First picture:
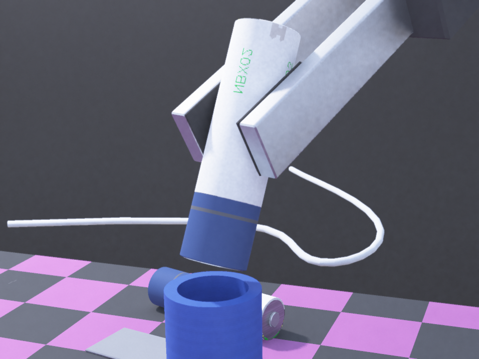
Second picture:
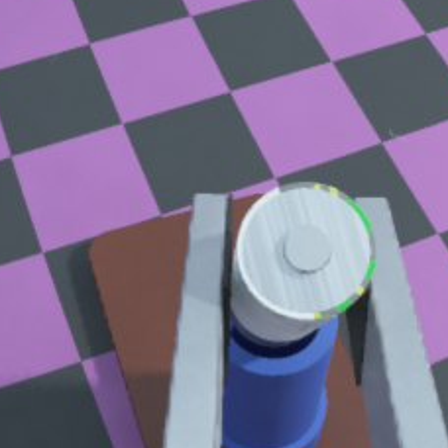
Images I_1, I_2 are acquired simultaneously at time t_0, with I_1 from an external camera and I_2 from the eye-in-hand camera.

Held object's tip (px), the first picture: (212, 263)
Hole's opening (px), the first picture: (212, 288)
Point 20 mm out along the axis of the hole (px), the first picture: (211, 216)
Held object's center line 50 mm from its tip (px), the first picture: (255, 82)
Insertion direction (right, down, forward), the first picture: [0.02, 0.97, 0.23]
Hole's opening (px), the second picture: (272, 315)
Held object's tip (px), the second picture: (274, 300)
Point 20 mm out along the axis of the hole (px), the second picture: (278, 266)
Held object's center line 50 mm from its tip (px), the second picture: (296, 265)
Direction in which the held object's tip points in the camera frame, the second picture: [-0.11, 0.32, 0.94]
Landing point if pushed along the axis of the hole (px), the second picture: (272, 316)
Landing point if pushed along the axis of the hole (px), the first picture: (213, 288)
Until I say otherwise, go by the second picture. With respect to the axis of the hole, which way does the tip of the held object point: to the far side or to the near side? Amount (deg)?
Far side, 22°
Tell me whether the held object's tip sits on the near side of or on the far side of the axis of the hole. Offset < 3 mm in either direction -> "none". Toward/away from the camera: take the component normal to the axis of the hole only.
none
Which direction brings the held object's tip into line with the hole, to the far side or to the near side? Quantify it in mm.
Far side, 0.2 mm
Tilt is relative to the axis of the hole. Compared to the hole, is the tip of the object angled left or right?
Left.
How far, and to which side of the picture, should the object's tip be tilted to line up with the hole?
3° to the right
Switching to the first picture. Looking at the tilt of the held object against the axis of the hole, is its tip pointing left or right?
Left
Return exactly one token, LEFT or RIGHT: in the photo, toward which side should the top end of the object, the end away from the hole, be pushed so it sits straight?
LEFT
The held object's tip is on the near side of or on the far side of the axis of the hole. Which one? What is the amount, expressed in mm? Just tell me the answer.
0.0 mm
